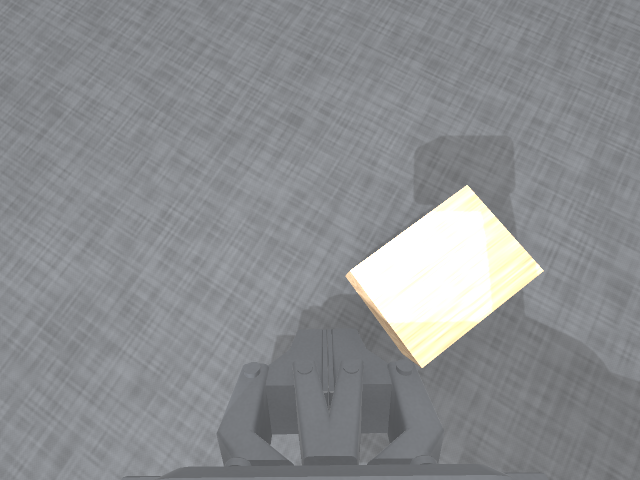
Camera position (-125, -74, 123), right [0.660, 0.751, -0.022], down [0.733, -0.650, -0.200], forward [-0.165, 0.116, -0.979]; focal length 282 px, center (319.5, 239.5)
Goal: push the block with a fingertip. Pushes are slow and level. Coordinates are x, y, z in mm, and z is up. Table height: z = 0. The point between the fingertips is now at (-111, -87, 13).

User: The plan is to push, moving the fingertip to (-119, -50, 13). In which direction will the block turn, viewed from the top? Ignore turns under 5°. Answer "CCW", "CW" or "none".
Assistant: CW
